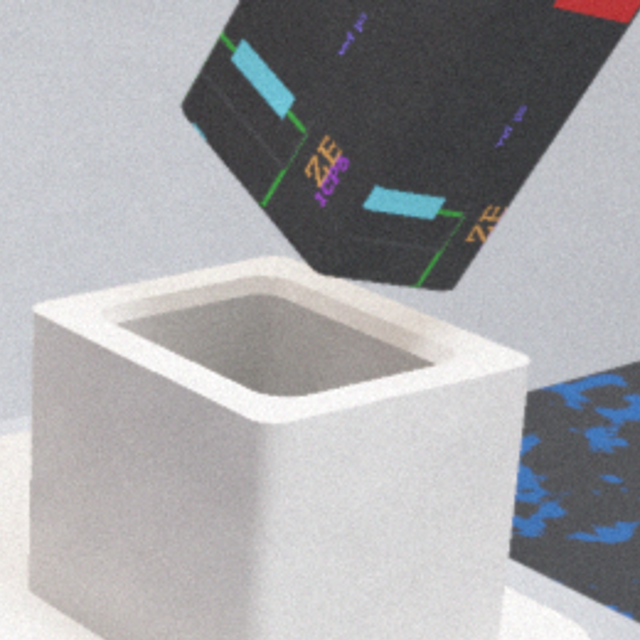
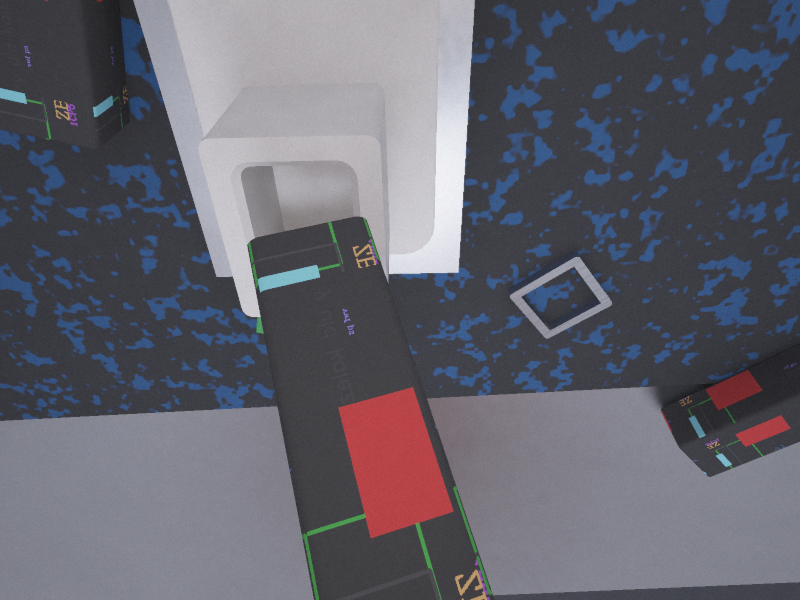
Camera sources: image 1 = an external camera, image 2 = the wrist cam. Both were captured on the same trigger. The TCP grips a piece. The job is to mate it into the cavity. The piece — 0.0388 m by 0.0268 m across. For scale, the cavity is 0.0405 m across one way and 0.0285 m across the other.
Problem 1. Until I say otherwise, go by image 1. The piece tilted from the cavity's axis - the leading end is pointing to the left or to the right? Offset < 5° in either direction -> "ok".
left
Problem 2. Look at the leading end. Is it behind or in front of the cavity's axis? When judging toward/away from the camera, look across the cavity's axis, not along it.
behind
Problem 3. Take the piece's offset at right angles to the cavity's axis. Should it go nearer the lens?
Yes
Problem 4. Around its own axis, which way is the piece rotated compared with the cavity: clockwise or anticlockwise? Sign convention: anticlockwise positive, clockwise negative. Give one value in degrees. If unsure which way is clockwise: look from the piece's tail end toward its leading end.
0
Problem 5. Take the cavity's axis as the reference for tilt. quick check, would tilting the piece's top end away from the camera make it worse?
no
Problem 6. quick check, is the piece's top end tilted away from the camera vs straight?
no
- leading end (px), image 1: x=313, y=200
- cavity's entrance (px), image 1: x=273, y=333
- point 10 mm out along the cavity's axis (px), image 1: x=278, y=262
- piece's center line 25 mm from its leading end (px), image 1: x=411, y=40
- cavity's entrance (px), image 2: x=303, y=237
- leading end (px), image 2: x=315, y=272
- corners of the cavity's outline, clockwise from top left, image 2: x=236, y=169, x=348, y=167, x=360, y=294, x=265, y=296
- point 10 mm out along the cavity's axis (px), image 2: x=298, y=257
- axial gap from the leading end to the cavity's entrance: 17.4 mm
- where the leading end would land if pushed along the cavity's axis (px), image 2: x=323, y=235
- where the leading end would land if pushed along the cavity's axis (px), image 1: x=304, y=324
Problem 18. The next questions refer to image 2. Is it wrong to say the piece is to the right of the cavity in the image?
No
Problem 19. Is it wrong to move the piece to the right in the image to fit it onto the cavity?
Yes
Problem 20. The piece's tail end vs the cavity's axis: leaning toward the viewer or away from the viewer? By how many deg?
away, 16°
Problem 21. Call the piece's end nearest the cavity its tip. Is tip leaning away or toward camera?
toward
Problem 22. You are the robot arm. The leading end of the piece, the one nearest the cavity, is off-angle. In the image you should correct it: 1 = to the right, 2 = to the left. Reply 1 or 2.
1
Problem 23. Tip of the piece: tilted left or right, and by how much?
Left by 23°
